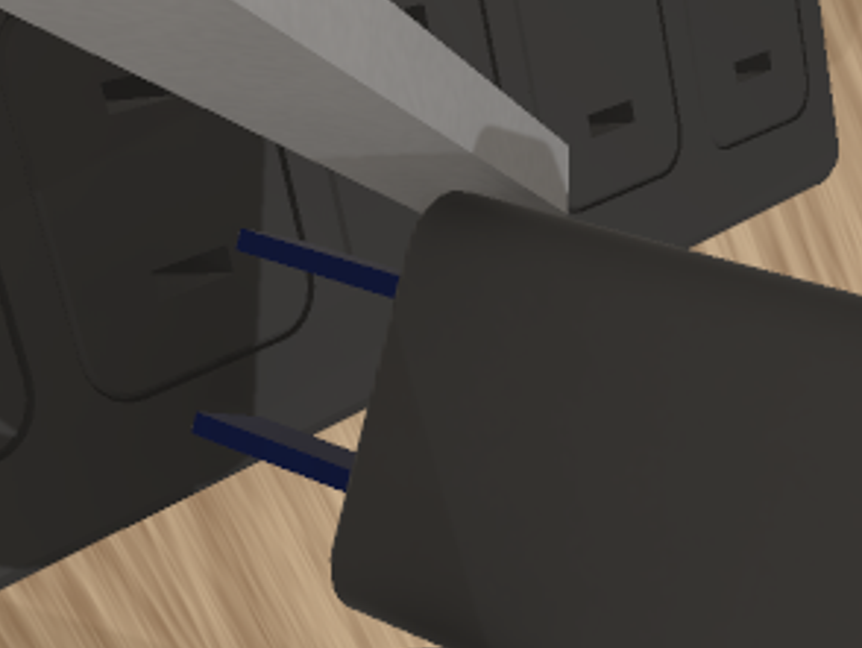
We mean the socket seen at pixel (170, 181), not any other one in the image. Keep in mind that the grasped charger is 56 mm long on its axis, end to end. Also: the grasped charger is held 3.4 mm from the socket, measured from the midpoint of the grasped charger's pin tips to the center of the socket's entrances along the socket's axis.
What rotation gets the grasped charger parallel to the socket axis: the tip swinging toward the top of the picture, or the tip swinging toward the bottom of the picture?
down

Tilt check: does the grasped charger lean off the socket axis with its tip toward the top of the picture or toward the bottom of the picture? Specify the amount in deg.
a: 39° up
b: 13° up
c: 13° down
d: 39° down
b

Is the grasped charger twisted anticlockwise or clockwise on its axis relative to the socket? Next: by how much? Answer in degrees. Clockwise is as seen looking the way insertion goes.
clockwise, 24°

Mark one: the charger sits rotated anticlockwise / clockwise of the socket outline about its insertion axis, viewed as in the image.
clockwise

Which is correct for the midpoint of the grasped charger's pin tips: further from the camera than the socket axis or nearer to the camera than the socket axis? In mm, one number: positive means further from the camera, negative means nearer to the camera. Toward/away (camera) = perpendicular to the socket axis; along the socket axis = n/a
3.0

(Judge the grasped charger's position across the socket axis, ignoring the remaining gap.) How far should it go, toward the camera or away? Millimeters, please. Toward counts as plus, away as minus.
+3.0 mm

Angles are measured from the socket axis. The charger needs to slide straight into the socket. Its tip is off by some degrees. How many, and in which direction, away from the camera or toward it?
4 degrees, toward the camera.

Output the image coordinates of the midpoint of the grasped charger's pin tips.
[244, 334]

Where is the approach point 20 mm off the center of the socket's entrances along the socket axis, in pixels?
[384, 170]

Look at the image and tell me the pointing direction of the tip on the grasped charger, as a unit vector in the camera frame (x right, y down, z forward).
[-0.83, -0.27, 0.48]

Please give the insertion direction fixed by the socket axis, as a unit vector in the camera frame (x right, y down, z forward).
[-0.82, -0.05, 0.57]

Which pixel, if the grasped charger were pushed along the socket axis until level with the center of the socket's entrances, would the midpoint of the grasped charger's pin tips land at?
[211, 333]
